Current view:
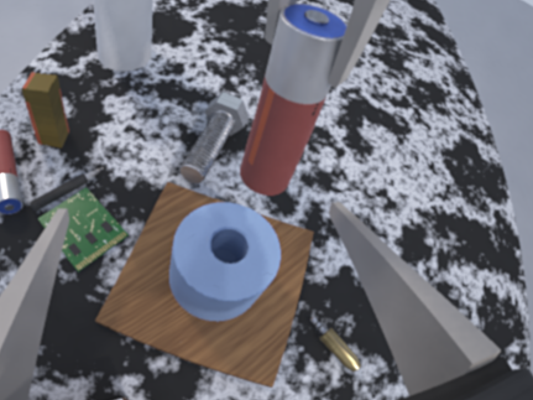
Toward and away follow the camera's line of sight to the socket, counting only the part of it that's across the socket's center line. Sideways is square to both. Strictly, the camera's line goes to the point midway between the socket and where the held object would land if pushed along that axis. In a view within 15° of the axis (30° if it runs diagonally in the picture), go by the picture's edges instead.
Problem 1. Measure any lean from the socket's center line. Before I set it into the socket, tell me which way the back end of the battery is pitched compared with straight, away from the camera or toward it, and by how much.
Away from the camera by 2°

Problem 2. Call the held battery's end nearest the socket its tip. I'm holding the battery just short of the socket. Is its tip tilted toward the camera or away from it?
Toward the camera.

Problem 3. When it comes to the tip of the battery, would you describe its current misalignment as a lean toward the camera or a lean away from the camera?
Toward

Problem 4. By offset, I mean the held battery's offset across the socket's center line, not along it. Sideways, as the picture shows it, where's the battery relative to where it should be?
Too far right

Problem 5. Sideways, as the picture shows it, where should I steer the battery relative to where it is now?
Further left
